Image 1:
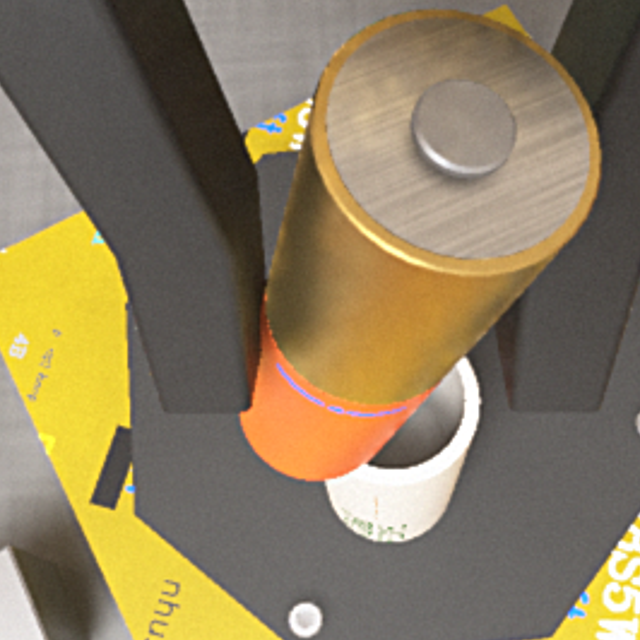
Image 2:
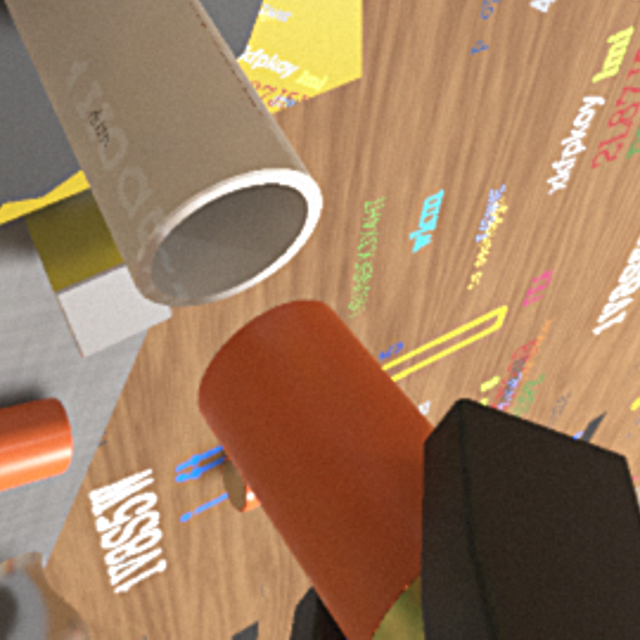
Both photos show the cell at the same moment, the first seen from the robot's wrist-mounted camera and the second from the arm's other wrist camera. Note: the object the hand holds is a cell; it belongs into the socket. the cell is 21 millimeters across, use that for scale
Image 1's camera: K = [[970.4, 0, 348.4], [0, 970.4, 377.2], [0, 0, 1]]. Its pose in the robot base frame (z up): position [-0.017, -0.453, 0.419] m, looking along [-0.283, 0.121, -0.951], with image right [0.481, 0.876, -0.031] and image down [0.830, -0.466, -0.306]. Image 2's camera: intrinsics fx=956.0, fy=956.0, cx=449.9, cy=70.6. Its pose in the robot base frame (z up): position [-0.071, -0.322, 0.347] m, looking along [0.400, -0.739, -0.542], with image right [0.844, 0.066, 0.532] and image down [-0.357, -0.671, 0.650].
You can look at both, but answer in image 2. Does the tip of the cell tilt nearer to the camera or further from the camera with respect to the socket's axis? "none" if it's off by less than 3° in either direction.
Further
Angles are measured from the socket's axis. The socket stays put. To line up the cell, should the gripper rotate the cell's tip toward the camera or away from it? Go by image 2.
Rotate the tip 9° toward the camera.
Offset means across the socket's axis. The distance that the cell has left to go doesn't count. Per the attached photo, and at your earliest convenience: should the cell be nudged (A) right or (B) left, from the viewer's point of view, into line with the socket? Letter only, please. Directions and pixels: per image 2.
A
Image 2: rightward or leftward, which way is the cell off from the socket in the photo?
leftward
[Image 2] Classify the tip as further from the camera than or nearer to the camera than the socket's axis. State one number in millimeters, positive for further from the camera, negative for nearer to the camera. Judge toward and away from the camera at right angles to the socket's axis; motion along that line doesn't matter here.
+11.3
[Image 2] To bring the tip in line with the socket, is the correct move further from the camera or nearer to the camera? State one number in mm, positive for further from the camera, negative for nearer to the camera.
-11.3
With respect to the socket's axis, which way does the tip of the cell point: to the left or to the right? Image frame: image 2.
Left
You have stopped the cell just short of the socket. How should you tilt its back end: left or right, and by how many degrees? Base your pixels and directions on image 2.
Left, 7°
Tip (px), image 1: [315, 405]
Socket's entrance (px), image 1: [393, 399]
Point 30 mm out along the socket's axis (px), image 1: [396, 327]
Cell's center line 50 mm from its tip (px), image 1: [396, 253]
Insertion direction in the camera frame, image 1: [0.03, 0.31, 0.95]
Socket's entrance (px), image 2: [233, 242]
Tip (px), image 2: [270, 362]
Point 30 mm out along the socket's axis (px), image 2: [341, 441]
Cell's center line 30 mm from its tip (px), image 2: [405, 541]
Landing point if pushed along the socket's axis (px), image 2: [232, 291]
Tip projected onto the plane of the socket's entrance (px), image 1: [320, 428]
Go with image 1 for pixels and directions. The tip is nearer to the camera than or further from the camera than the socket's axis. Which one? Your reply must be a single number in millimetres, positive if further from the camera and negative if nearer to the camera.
-3.5
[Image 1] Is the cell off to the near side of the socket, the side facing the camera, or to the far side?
near
